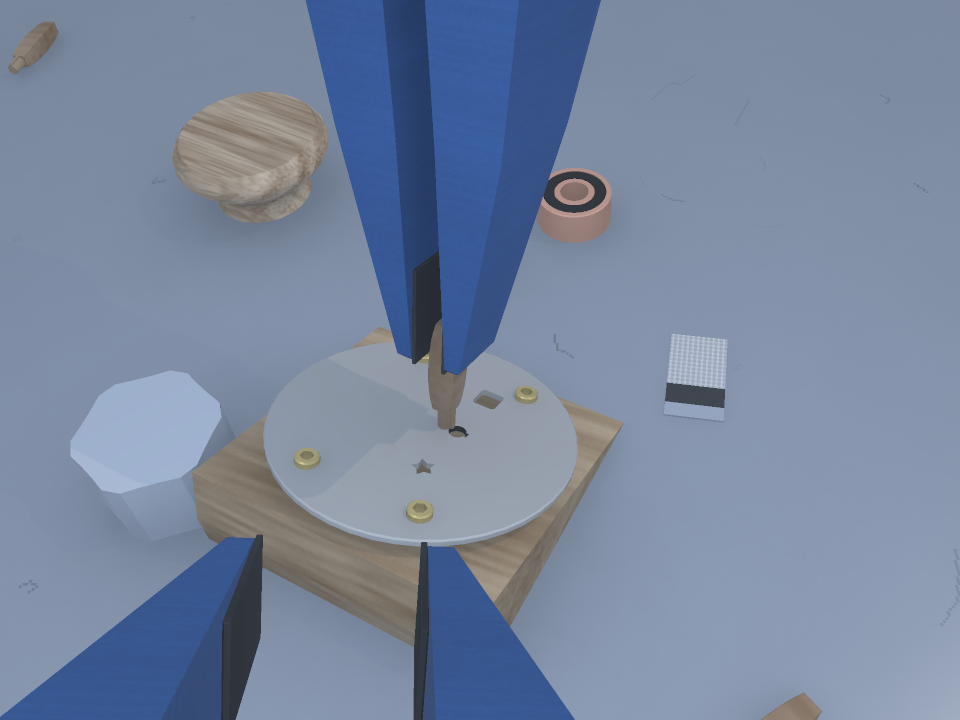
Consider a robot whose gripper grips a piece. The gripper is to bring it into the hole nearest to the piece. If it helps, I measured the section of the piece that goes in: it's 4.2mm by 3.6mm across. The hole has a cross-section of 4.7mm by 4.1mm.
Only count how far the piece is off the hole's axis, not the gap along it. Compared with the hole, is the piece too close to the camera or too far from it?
Too far

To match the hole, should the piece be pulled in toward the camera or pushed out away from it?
Pulled in

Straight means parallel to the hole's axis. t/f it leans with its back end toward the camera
true

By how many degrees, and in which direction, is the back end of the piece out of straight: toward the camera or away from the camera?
3°, toward the camera

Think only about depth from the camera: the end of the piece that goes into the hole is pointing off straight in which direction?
Away from the camera

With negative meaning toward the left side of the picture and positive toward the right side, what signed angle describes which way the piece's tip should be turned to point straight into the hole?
-2°

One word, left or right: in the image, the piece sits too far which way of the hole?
left

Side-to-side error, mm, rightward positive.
-3.0 mm

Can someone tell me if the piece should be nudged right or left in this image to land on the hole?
It should be nudged right.
